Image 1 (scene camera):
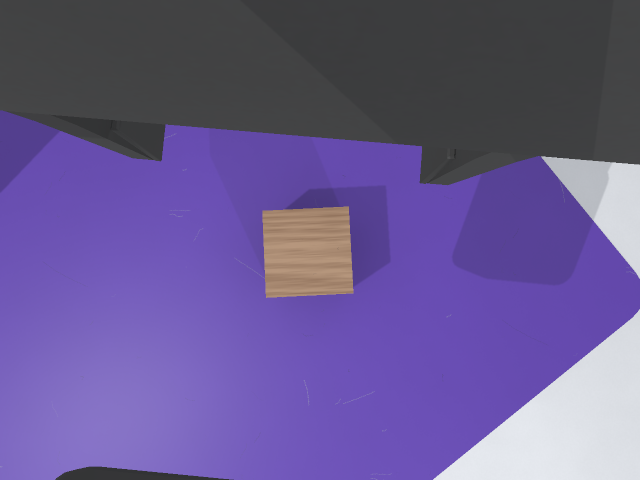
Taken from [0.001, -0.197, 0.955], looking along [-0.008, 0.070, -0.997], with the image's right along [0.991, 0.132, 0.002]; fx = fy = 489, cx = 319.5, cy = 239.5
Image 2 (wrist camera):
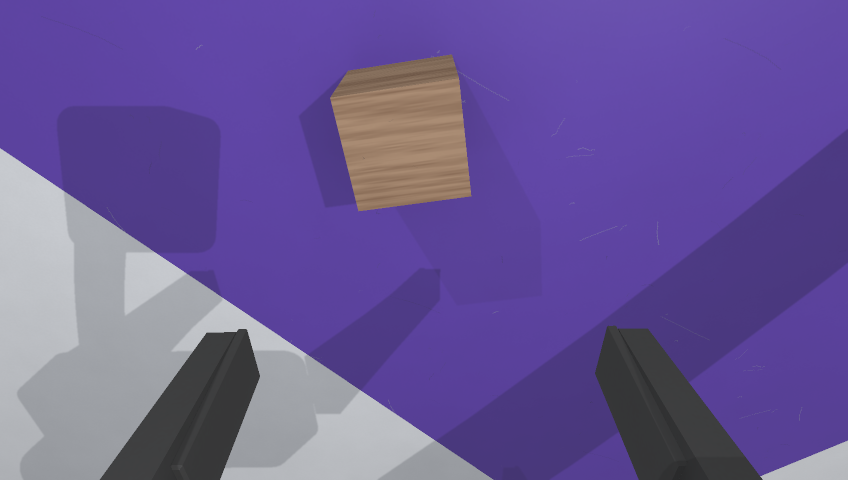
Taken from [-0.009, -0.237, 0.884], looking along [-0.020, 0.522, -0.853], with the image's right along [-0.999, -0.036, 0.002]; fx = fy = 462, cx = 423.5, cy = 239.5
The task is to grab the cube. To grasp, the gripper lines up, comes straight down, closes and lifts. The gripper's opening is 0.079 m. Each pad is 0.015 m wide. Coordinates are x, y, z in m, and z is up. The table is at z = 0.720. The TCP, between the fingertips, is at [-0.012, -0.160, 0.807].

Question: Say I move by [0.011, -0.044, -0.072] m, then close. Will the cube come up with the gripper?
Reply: Yes

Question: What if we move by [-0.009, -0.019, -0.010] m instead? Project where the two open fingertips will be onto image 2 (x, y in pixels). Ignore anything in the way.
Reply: [292, 259] and [643, 255]

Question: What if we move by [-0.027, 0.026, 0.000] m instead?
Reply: [376, 428] and [681, 425]
